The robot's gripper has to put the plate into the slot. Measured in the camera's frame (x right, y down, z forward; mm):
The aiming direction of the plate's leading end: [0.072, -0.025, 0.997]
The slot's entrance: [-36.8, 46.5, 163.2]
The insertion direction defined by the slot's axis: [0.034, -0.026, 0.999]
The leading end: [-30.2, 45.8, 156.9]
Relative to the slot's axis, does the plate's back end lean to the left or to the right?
Left
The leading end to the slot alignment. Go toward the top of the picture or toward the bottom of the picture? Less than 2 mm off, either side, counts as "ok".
ok
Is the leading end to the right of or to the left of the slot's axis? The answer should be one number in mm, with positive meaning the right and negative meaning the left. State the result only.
6.8
